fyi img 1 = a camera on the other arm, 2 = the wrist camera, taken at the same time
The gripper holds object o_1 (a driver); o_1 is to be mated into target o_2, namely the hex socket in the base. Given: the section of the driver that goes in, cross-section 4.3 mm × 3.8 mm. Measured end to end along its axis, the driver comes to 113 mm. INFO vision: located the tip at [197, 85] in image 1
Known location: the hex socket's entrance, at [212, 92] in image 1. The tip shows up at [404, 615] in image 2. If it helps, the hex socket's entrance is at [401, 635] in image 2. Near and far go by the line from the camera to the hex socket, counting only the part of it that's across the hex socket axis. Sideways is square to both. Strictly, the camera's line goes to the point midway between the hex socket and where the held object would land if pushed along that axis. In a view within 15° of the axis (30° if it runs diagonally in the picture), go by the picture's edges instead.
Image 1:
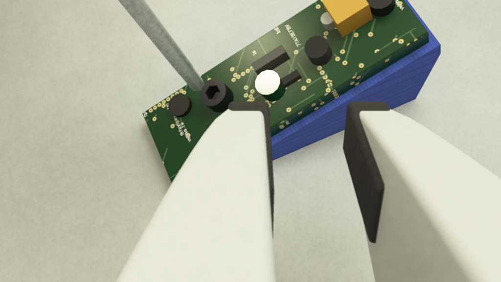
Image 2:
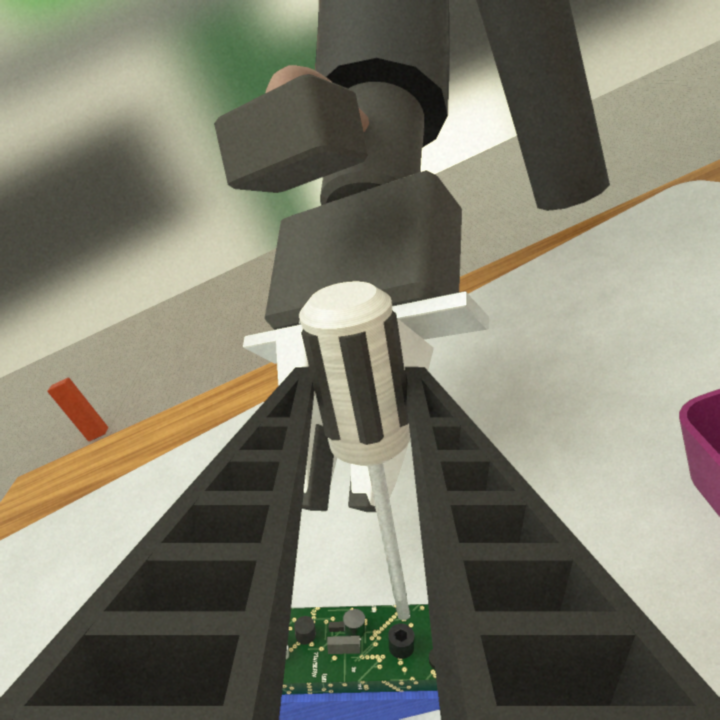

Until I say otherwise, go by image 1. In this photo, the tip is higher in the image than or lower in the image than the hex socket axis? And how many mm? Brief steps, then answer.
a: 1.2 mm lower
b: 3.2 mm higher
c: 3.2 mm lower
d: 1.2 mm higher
Tip at [197, 85], hex socket at [212, 92]
Gap along the axis ≈ 8.8 mm
Pushed straight in, it lands at [210, 95]
Its miss has a component of 3.9 px down in the image
Scale that way ≈ 3.39 px/mm
Offset = 3.9 / 3.39 = 1.2 mm
=> a
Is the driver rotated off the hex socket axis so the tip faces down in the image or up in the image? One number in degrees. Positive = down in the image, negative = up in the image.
7
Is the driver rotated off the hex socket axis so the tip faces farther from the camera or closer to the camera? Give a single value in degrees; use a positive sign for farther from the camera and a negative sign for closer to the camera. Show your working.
If it were straight, the driver would be seen about 34° from end-on
It's seen about 32° from end-on
Its tail end leans 34 - 32 = 2° closer to the camera, so its tip points farther from the camera
=> 2
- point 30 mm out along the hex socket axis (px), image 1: [162, 49]
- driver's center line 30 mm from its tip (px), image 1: [154, 29]
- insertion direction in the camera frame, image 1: [0.34, 0.26, 0.90]
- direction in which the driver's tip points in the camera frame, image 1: [0.23, 0.32, 0.92]
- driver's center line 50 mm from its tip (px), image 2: [382, 500]
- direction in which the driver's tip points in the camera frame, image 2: [0.16, 0.86, 0.48]
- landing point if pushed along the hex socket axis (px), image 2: [404, 632]
